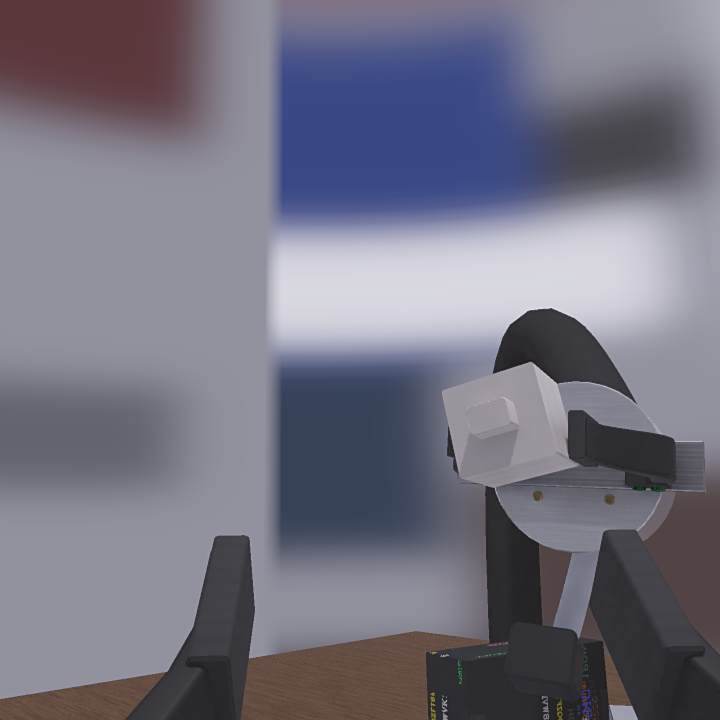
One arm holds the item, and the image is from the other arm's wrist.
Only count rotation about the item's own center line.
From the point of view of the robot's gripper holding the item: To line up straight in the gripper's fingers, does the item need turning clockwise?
No
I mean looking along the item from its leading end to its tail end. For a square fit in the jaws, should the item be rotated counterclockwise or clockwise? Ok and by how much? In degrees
15.9 degrees clockwise
